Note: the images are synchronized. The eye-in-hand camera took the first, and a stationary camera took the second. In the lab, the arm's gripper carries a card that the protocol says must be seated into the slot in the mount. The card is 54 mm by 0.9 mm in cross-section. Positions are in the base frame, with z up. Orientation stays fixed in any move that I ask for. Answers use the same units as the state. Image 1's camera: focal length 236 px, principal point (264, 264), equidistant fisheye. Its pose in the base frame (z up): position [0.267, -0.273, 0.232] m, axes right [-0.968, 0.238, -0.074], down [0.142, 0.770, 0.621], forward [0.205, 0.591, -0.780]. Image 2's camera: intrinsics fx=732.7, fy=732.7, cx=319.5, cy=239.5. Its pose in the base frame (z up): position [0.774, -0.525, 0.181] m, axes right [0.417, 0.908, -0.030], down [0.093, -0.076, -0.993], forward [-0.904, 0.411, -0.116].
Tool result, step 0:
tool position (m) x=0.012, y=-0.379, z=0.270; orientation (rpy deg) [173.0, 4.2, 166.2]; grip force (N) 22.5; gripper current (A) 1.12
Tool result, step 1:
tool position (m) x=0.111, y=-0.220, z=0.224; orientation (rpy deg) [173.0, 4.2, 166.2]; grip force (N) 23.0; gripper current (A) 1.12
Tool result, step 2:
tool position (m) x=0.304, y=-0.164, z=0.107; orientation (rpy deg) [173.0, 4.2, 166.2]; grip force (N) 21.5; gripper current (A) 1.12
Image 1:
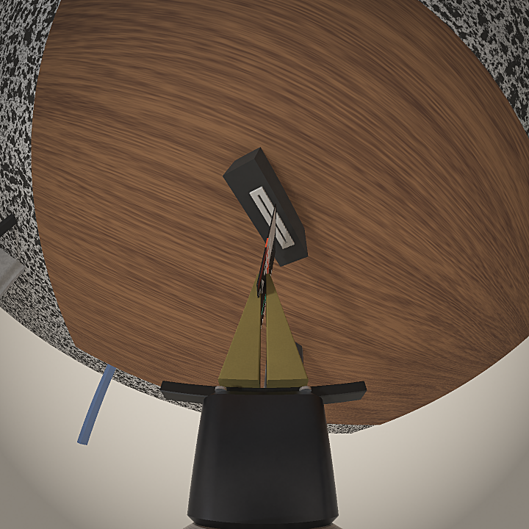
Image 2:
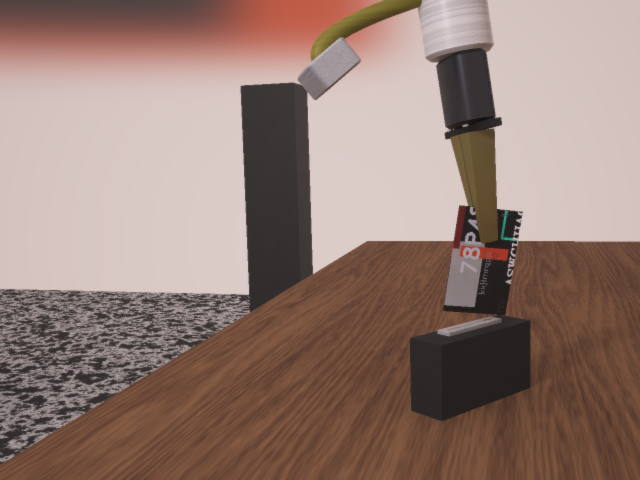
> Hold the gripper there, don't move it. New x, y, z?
x=0.304, y=-0.164, z=0.107

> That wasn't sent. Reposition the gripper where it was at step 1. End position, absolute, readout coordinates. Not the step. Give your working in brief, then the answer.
Now at x=0.304, y=-0.164, z=0.107
Move by x=-0.193, y=-0.056, z=0.117
x: 0.304 - 0.193 = 0.111
y: -0.164 - 0.056 = -0.220
z: 0.107 + 0.117 = 0.224
So: x=0.111, y=-0.220, z=0.224

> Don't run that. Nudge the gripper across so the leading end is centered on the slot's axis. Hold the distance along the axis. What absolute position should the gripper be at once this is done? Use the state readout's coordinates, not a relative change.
x=0.305, y=-0.169, z=0.107
